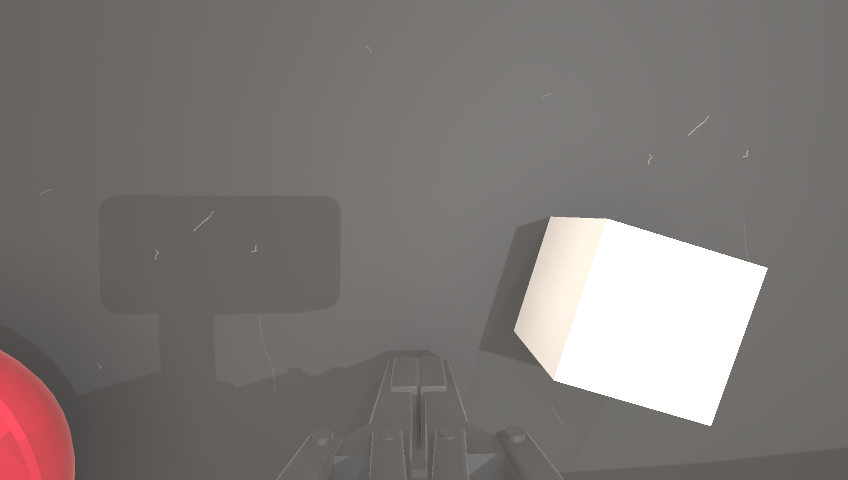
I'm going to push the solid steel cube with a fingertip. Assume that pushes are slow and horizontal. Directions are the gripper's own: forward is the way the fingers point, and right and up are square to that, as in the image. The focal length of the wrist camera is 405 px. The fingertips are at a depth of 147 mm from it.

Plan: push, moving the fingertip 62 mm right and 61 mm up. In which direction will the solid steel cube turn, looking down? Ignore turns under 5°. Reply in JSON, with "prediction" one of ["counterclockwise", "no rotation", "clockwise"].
{"prediction": "clockwise"}
